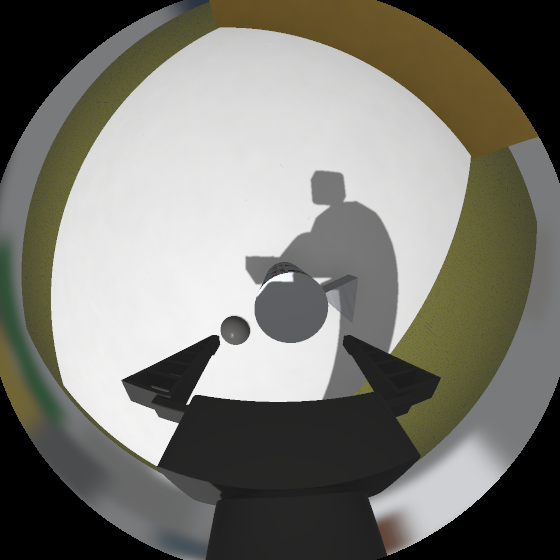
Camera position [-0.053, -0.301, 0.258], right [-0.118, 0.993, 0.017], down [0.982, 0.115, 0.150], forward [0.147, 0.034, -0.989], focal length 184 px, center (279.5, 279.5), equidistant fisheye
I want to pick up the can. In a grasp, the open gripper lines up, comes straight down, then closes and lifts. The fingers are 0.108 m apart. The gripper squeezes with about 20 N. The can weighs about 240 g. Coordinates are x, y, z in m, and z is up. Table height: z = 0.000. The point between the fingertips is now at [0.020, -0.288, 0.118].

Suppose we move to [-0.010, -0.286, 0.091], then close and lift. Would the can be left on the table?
No
